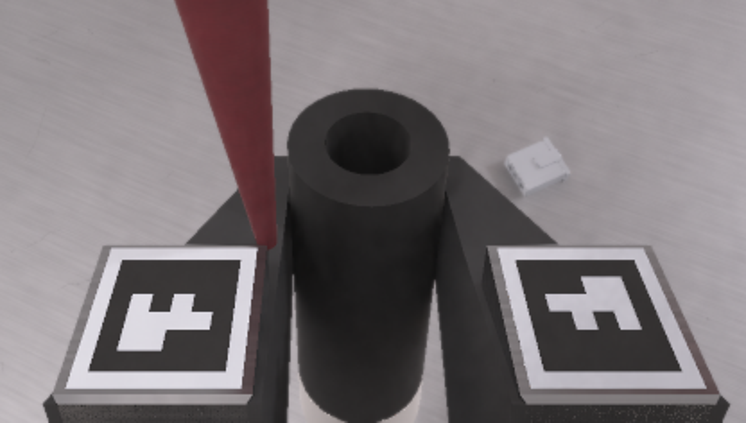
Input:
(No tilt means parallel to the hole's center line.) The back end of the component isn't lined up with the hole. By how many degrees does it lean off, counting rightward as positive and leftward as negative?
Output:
-4°
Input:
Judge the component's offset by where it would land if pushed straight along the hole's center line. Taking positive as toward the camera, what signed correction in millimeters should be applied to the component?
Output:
-19.0 mm
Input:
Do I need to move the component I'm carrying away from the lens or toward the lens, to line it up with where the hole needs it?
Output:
I need to move it away from the lens.
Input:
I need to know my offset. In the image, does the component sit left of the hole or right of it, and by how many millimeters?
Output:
Left of it, 12.1 mm
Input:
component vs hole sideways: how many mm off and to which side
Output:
12.1 mm, left
